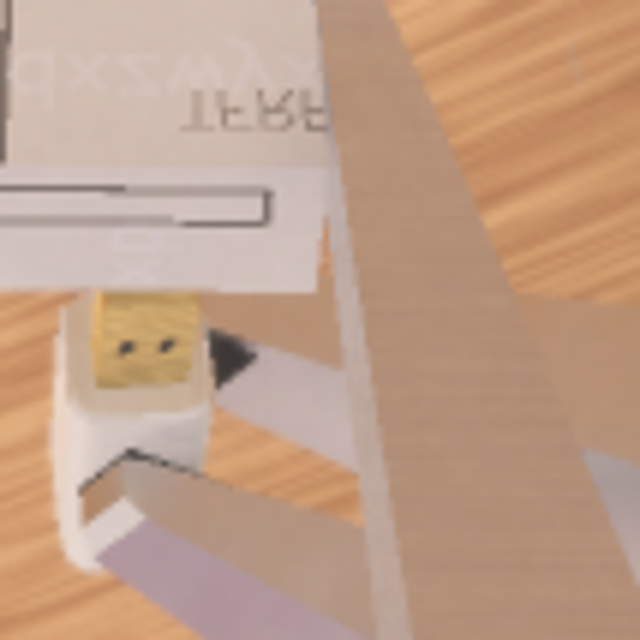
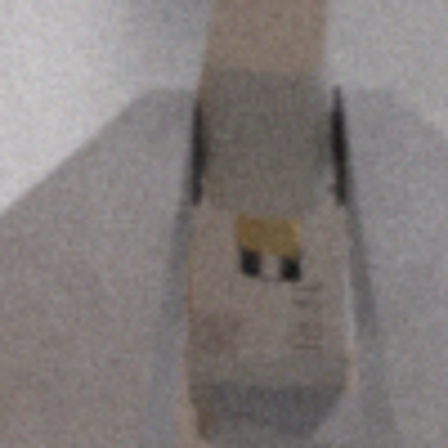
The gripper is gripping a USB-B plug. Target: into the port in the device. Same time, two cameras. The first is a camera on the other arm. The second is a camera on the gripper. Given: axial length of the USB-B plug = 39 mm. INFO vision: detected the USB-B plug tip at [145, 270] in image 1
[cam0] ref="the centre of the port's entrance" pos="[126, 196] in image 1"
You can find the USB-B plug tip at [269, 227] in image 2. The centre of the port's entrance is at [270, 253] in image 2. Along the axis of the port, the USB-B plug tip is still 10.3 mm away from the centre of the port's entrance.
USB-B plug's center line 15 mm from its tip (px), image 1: [134, 369]
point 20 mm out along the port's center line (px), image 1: [122, 337]
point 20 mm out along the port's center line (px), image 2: [270, 173]
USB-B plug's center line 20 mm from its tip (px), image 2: [269, 133]
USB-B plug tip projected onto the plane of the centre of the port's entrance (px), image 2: [269, 266]
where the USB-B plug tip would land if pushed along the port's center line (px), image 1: [148, 195]
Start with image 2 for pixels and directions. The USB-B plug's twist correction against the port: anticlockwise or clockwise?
The twist correction is anticlockwise.
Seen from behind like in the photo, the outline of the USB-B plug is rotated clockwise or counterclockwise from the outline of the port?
clockwise
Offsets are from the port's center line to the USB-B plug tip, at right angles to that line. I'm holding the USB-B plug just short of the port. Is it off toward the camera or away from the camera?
It's off toward the camera.
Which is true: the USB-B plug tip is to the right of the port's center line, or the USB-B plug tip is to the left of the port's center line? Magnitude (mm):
0 mm
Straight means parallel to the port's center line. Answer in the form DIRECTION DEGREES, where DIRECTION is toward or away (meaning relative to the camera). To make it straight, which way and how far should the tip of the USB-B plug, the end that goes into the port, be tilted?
away 2
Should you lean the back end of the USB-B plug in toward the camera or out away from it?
toward
